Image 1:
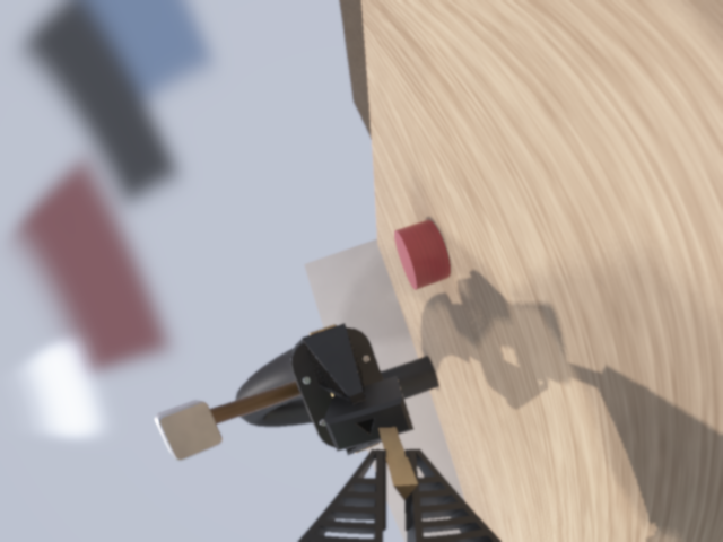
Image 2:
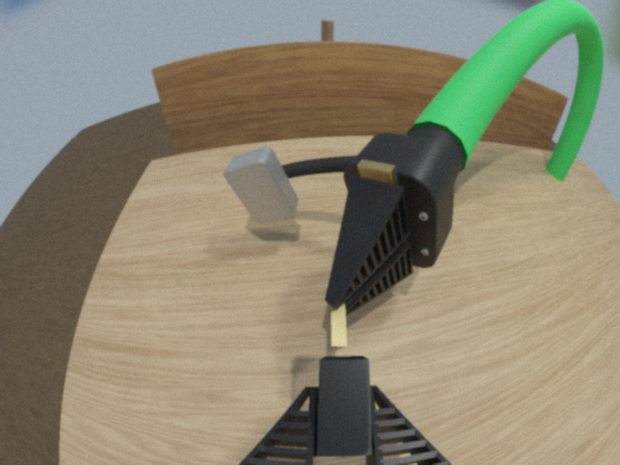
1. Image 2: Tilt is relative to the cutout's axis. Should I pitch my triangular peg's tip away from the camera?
Yes.

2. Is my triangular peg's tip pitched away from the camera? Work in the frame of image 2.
No.

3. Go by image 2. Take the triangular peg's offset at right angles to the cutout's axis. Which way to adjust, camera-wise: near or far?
Near.

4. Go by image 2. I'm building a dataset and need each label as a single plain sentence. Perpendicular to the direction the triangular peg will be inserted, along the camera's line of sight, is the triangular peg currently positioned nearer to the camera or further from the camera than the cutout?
It is positioned further from the camera.

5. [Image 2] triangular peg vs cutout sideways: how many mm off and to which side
0.7 mm, right

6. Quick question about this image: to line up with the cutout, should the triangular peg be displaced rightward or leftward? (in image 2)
It should be displaced leftward.

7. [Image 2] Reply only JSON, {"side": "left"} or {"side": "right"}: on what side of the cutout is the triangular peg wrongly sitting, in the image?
{"side": "right"}
